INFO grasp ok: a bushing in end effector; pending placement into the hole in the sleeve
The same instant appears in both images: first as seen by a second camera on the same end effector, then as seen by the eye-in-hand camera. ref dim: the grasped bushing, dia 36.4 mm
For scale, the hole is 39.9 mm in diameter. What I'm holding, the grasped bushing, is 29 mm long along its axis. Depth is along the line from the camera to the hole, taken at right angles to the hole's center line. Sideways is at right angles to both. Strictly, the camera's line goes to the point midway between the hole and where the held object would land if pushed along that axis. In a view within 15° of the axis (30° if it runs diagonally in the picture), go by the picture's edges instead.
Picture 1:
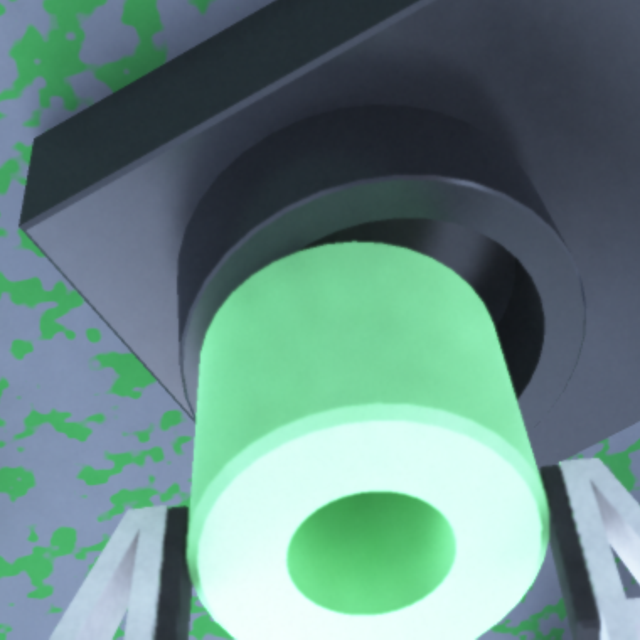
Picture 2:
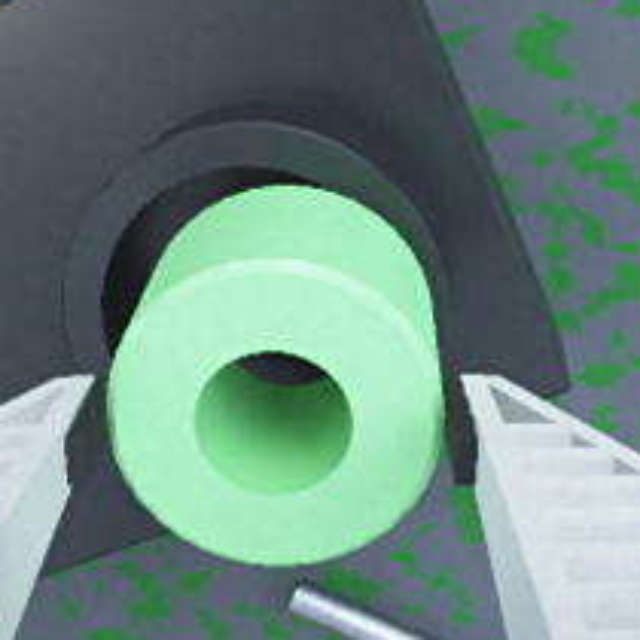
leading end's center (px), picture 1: [350, 369]
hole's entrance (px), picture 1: [389, 353]
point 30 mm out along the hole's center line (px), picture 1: [442, 544]
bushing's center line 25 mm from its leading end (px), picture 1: [368, 522]
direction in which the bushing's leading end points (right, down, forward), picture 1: [-0.10, -0.45, 0.89]
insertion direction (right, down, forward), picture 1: [-0.18, -0.48, 0.86]
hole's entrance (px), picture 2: [251, 318]
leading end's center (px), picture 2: [288, 324]
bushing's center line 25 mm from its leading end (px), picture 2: [275, 407]
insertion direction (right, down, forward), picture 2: [0.11, -0.38, 0.92]
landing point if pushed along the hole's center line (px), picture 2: [290, 320]
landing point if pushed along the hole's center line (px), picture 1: [348, 359]
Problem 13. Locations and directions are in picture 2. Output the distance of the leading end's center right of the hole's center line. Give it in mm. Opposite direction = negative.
5
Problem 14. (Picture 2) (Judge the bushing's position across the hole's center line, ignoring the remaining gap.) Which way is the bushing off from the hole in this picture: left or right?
right
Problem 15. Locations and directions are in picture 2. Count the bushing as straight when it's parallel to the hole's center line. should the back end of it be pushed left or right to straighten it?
left
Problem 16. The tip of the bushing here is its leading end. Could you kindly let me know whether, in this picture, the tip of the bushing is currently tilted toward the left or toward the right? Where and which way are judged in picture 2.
The tip is tilted toward the left.
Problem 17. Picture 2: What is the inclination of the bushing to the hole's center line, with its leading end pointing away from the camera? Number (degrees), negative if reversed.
-1
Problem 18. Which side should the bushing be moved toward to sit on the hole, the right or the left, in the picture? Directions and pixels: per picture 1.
right
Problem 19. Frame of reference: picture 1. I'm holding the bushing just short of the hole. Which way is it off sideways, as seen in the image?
Left.
